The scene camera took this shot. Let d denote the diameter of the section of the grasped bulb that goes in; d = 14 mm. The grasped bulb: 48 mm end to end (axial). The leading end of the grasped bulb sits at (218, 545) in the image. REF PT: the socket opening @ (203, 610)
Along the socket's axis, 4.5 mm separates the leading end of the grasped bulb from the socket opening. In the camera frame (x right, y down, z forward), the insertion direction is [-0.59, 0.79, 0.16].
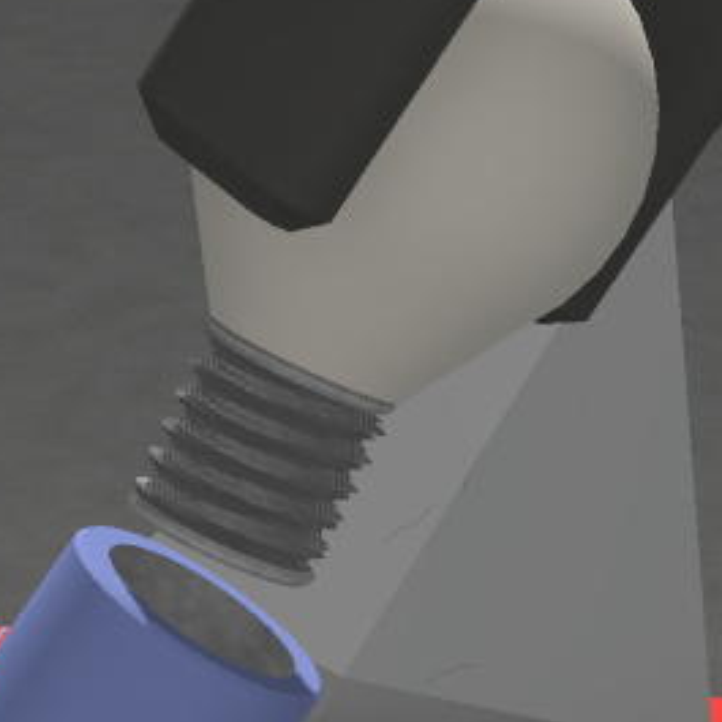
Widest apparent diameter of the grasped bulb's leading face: 202 px
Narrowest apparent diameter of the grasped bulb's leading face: 32 px
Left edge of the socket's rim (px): (111, 547)
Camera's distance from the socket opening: 22.1 cm
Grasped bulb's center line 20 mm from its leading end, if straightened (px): (386, 305)
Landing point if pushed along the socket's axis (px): (181, 597)
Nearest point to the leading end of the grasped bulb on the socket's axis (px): (239, 558)
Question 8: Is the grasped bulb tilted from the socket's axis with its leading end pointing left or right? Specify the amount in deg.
9.5° right
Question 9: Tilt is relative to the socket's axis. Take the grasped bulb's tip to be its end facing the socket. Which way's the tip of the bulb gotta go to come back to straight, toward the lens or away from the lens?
Away
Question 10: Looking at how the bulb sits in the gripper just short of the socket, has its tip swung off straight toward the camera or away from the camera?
Its tip has swung 4.9° toward the camera.
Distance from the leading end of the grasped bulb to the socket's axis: 1.7 mm
